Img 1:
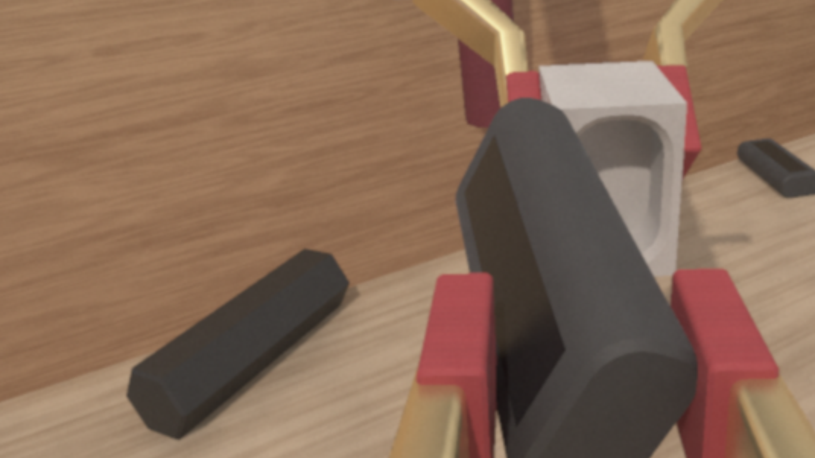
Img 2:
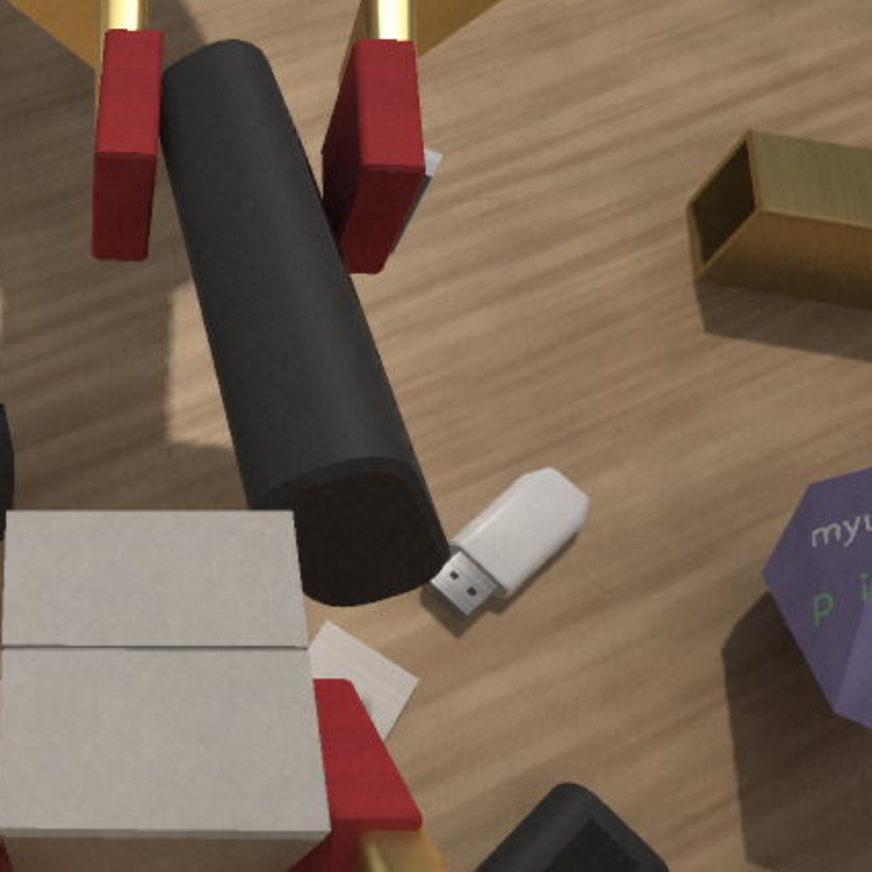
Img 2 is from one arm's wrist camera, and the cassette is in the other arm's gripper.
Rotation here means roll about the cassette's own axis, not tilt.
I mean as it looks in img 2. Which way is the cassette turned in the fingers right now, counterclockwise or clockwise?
Counterclockwise
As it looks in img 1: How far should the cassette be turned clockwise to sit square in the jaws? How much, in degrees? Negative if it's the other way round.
-28
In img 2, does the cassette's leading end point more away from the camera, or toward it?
Toward
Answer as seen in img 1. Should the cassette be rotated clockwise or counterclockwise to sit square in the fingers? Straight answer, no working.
Counterclockwise
